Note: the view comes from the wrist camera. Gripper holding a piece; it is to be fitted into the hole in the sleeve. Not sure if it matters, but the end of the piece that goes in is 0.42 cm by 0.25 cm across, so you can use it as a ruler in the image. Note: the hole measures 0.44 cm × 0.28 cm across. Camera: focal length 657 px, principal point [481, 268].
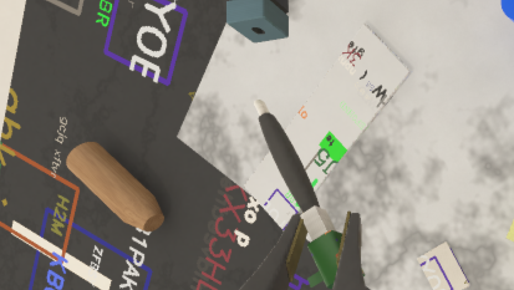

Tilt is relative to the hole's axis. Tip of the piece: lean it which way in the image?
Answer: Right
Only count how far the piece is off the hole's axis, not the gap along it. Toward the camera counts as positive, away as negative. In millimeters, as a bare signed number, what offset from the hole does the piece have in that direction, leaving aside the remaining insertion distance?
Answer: -4.0
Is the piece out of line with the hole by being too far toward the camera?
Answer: No
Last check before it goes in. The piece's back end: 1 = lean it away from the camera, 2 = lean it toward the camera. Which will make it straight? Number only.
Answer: 1
